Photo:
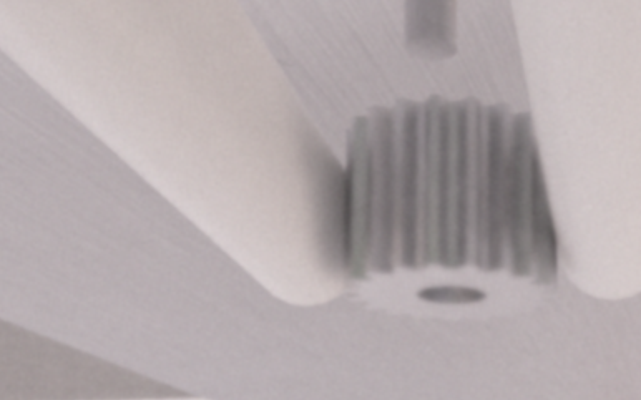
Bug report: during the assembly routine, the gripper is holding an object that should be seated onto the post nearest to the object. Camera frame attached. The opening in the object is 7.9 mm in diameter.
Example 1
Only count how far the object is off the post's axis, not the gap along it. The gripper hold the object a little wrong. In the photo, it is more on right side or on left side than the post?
Right side
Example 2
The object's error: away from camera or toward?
Away from the camera.
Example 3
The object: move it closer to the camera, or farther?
Closer
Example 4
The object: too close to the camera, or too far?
Too far
